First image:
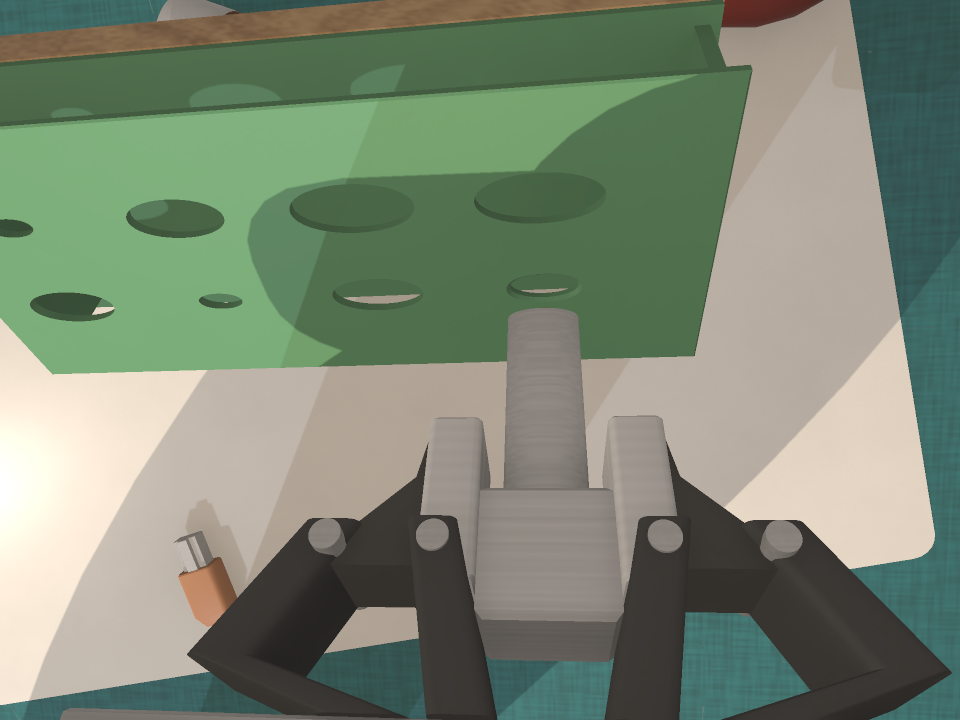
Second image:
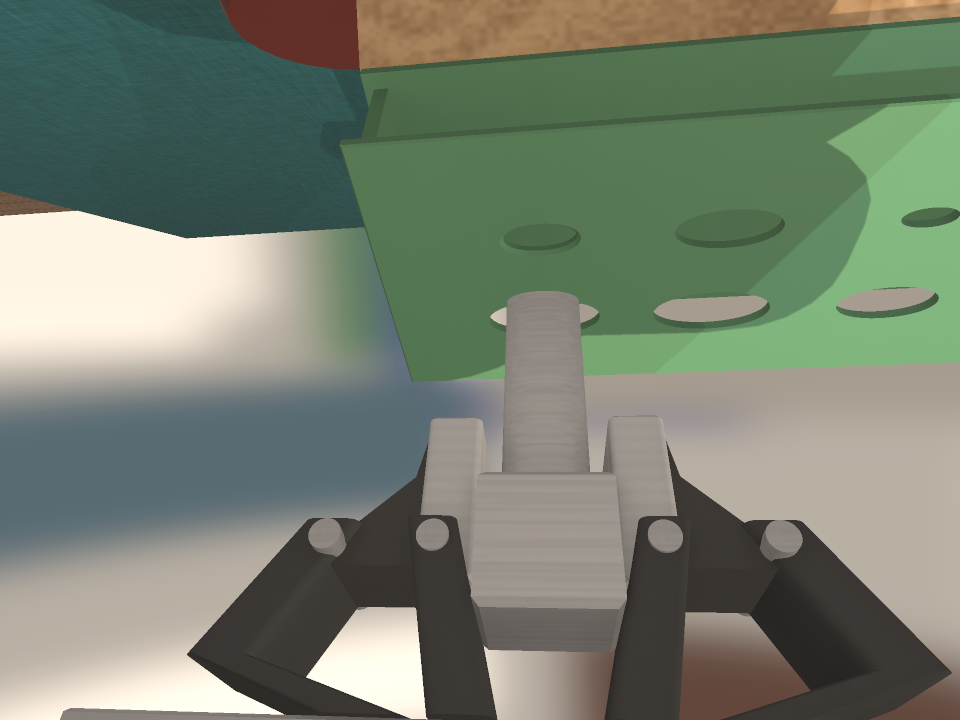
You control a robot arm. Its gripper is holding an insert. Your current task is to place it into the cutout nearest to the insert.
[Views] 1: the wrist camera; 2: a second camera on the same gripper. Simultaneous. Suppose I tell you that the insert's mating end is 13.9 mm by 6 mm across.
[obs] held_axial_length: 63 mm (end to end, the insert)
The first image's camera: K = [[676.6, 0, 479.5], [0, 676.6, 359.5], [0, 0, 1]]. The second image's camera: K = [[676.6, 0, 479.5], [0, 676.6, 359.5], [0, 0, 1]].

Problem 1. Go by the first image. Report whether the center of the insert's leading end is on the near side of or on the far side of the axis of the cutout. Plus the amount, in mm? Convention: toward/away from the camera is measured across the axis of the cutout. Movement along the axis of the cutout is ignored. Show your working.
The first image: tip at (543, 316), cutout at (544, 288)
The second image: tip at (542, 300), cutout at (539, 240)
Let g be the gap along the axis, d the offset away from the first image's camera, and s the offset to the right in the first image
s ≈ -0.3 mm
In the first image it looks 5.7 mm out along the axis: 0.69 g + 0.72 d = 5.7
In the second image it looks 11.6 mm out along the axis: 0.66 g - 0.76 d - 0.01 s = 11.6
Solving: g = 12.7 mm, d = -4.2 mm
So: near side, 4.2 mm
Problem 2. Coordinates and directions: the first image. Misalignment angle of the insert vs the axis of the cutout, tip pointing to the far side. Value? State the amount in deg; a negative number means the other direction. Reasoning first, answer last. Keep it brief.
Tip at (543, 316)
50 mm back along its center line: (547, 556)
If it were straight, that would be at (544, 554)
The difference has a component of 1.7 px to the far side
At about 2.83 px/mm, that's 1.7 / 2.83 = 0.6 mm
Its tail end leans asin(0.6 / 50) = 1° that way, so its tip points to the near side
So: -1
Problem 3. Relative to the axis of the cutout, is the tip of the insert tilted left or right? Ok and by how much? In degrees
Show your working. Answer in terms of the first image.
Tip at (543, 316)
50 mm back along its center line: (547, 556)
If it were straight, that would be at (544, 554)
The difference has a component of 2.4 px right
At about 6.62 px/mm, that's 2.4 / 6.62 = 0.4 mm
Its tail end leans asin(0.4 / 50) = 0° that way
So: 0 degrees
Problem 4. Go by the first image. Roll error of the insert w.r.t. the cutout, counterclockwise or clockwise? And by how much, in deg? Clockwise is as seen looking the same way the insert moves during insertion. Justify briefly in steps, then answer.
Across its tip, its midline runs from (509, 317) to (577, 316)
Matched to the cutout, that would run from (509, 318) to (577, 315)
So it's rolled about 1° clockwise
So: clockwise, 1 degree
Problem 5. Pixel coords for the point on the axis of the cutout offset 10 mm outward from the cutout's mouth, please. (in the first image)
(544, 321)
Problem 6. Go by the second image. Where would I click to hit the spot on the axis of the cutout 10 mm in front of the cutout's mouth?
(540, 274)
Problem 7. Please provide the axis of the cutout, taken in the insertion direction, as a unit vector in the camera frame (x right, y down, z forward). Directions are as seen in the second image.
[0.04, -0.78, 0.63]
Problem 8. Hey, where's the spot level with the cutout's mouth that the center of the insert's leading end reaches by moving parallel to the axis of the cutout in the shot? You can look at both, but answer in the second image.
(541, 255)
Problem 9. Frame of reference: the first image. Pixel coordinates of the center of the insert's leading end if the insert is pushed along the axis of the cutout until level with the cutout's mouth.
(542, 273)
